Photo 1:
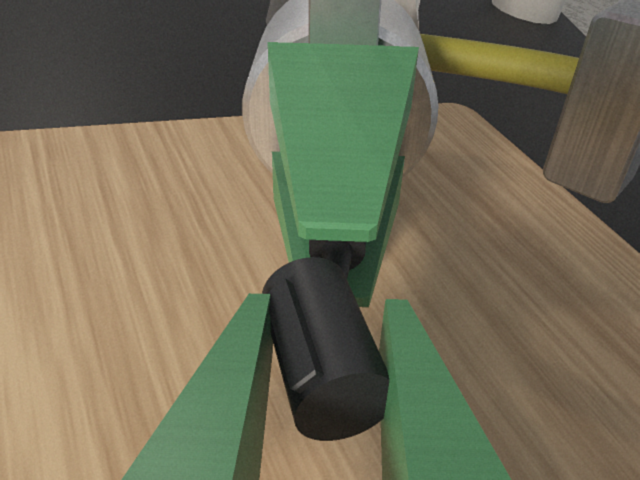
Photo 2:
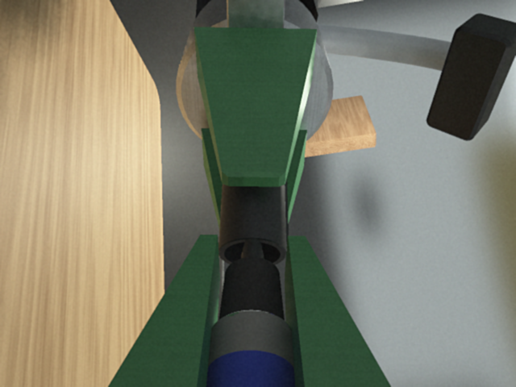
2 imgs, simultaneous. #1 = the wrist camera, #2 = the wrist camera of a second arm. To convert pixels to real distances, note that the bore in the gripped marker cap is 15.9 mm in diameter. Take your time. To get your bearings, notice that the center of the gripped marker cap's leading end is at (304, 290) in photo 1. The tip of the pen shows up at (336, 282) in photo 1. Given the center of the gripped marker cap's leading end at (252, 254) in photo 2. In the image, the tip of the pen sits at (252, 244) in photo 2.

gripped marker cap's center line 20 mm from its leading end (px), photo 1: (328, 358)
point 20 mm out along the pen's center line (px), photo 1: (334, 350)
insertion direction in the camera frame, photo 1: [0.04, -0.63, 0.78]
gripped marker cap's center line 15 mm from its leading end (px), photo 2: (253, 209)
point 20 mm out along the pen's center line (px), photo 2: (253, 196)
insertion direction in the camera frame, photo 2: [0.00, 0.63, -0.78]
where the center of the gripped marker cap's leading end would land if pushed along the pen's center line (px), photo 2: (252, 262)
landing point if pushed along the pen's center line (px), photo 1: (304, 281)

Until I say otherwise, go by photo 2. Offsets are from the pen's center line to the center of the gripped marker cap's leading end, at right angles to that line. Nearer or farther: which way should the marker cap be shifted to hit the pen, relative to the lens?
Nearer

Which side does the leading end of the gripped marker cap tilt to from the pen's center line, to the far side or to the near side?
far side

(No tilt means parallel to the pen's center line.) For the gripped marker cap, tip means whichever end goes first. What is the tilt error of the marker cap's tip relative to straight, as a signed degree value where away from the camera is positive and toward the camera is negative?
+17°

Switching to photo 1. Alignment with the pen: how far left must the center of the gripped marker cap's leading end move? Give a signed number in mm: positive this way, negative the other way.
-7.2

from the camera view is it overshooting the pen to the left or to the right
to the left
